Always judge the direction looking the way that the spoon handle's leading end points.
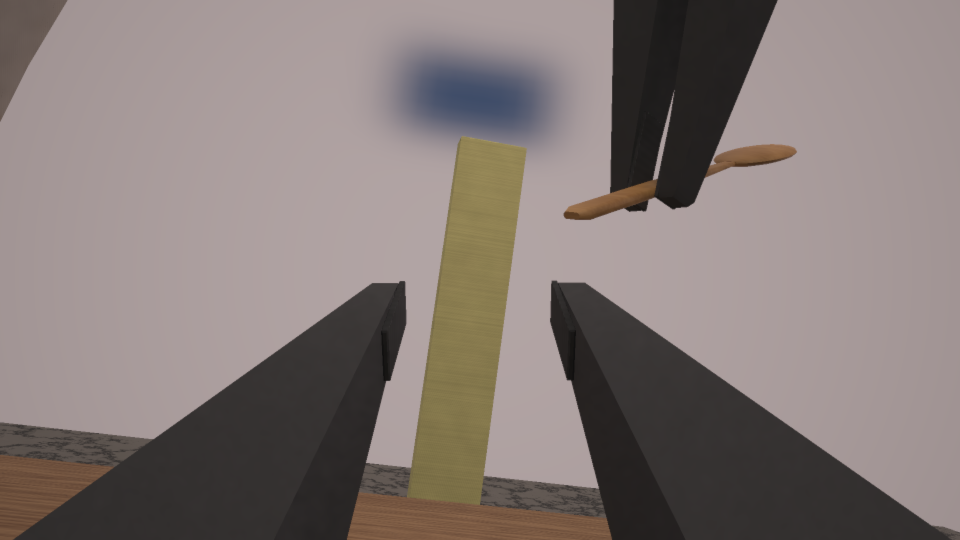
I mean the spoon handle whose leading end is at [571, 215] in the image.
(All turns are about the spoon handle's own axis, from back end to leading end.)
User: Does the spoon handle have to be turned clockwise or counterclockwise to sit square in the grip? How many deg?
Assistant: clockwise, 8°
